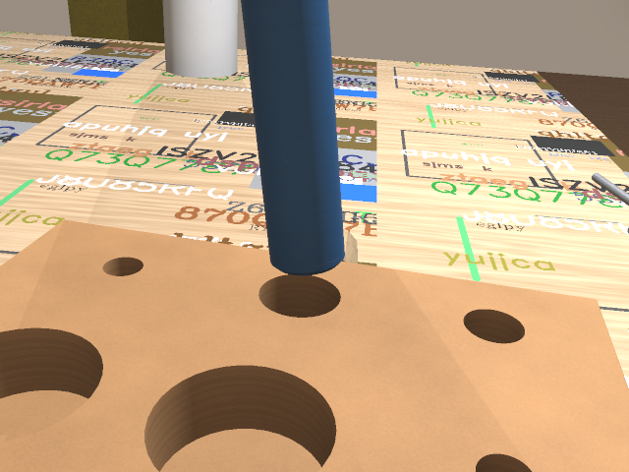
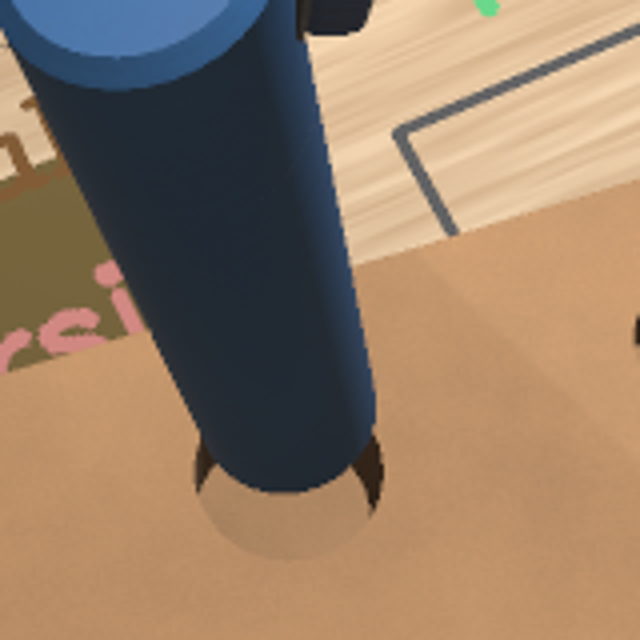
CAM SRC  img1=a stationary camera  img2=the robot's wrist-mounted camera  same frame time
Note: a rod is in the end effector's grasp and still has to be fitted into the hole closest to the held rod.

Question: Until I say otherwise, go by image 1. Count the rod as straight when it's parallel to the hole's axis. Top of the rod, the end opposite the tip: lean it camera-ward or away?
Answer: Camera-ward

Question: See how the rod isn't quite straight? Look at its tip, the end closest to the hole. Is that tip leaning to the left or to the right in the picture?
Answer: Right

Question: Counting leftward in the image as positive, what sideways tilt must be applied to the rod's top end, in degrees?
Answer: -8°

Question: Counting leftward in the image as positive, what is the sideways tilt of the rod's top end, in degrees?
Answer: 8°

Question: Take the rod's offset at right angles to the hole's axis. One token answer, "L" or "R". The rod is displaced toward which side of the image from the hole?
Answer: R

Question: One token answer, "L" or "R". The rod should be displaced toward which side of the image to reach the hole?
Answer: L

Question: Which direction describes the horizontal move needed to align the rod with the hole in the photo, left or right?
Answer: Left

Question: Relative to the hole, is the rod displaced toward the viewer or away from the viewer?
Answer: Away from the viewer

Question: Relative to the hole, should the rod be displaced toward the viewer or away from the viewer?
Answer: Toward the viewer

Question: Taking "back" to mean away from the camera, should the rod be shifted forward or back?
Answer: forward
